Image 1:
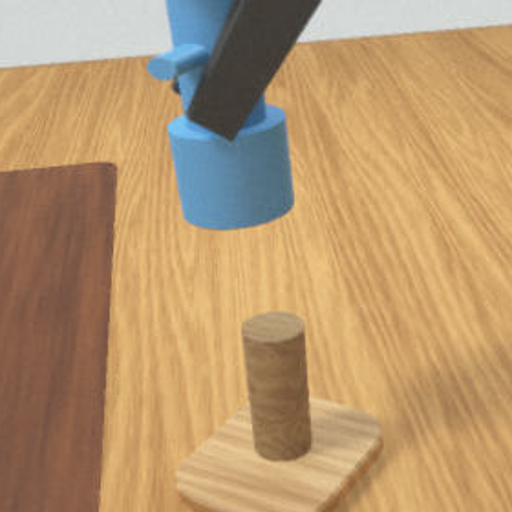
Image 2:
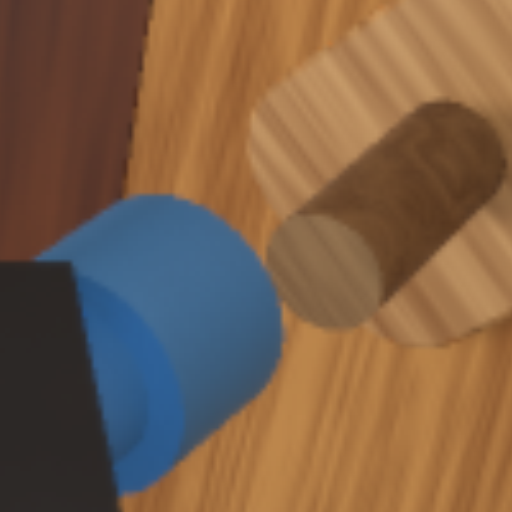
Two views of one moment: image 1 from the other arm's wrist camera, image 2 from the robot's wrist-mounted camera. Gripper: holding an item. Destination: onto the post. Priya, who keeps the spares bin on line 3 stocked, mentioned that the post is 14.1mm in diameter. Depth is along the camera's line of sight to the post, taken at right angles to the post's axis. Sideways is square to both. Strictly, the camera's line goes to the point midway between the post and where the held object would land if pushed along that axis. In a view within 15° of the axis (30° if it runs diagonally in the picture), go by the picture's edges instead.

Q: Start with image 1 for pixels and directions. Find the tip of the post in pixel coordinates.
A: (272, 326)
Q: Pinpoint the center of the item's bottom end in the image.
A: (239, 208)
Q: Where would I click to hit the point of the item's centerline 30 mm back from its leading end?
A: (218, 61)
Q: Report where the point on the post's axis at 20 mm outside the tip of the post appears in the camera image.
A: (265, 242)
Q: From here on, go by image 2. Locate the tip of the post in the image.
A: (323, 273)
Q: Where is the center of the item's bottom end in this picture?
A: (180, 303)
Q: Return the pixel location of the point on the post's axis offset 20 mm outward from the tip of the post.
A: (233, 356)
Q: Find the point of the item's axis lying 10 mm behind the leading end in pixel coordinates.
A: (125, 345)
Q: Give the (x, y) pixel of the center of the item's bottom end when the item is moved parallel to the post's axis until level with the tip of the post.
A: (299, 201)
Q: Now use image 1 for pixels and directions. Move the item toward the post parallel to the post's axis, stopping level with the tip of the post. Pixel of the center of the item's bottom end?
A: (249, 313)
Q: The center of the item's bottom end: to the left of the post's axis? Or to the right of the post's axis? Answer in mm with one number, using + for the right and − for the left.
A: -4.8
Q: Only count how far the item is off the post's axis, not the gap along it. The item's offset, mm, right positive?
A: -4.8 mm
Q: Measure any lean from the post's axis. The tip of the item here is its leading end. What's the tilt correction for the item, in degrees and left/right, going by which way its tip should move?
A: 2° left
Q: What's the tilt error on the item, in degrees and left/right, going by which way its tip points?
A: 2° right
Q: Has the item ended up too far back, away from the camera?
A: Yes
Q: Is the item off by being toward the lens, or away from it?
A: Away from the lens, 7.1 mm.
